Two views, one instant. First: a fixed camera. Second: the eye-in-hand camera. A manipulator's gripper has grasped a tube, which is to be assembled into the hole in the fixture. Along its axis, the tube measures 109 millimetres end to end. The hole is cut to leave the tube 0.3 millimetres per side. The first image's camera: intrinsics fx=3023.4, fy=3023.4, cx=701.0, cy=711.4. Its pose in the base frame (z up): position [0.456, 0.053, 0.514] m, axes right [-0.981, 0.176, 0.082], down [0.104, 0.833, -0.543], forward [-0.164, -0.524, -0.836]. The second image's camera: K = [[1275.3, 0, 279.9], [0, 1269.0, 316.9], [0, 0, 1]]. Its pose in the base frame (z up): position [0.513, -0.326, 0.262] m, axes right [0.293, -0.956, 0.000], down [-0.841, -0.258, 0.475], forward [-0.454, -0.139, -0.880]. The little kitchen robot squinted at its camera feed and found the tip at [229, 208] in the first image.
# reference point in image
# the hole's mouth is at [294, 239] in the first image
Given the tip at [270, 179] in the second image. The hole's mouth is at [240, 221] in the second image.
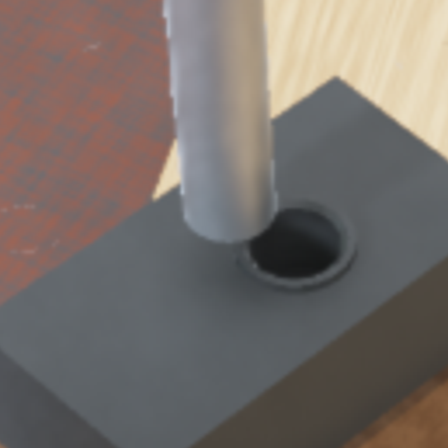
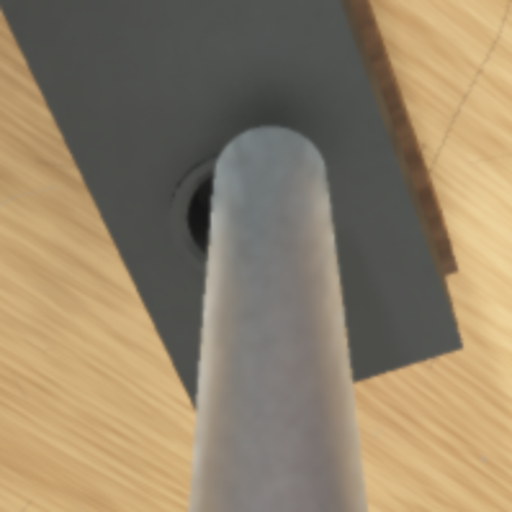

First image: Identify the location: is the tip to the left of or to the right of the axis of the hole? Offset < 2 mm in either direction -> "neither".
left
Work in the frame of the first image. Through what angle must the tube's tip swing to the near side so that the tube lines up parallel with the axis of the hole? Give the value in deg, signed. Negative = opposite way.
-1
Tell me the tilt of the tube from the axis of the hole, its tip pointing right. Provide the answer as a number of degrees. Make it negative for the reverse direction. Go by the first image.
0
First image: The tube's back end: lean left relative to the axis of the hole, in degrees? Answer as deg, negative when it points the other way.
0
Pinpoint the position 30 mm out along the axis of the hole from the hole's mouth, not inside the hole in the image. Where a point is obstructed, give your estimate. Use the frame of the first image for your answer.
[289, 130]
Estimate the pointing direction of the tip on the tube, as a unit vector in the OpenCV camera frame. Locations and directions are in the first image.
[-0.08, 0.56, 0.83]
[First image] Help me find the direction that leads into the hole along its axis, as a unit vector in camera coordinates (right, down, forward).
[-0.08, 0.54, 0.84]
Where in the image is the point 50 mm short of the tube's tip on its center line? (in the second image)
[274, 335]
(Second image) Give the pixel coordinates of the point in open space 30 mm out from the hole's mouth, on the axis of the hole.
[235, 304]
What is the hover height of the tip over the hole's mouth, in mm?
8.4 mm
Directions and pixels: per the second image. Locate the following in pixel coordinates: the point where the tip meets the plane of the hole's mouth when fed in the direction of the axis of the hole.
[270, 159]
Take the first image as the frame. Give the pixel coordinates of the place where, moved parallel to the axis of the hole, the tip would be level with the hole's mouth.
[231, 237]
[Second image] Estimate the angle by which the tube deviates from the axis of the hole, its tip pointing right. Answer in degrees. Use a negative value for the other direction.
-1
